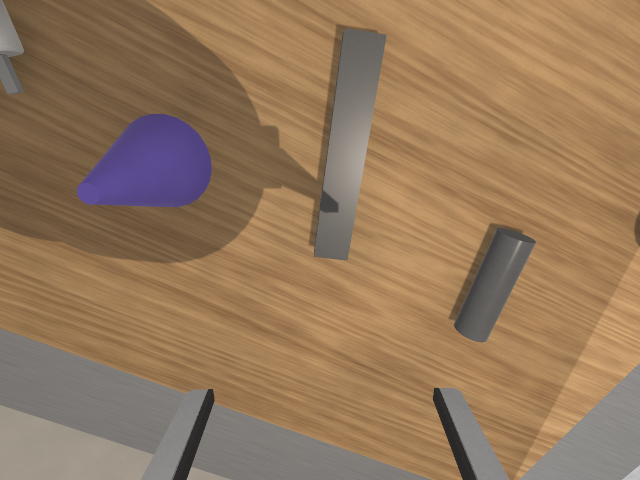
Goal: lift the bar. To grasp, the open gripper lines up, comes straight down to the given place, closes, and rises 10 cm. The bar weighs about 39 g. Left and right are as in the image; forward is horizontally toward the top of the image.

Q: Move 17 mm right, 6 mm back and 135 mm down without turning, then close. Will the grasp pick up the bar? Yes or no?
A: Yes

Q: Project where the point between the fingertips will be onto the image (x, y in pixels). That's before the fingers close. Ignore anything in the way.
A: [348, 237]
